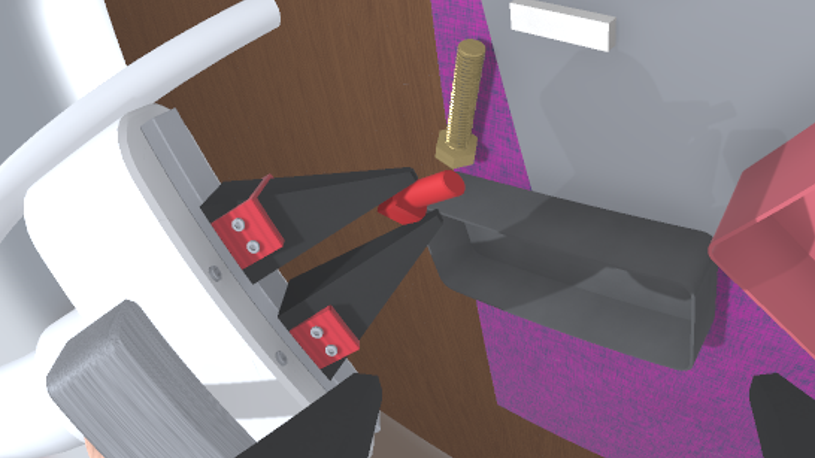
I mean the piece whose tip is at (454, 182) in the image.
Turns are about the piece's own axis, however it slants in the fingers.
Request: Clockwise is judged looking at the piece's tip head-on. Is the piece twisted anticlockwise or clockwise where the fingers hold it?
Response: anticlockwise
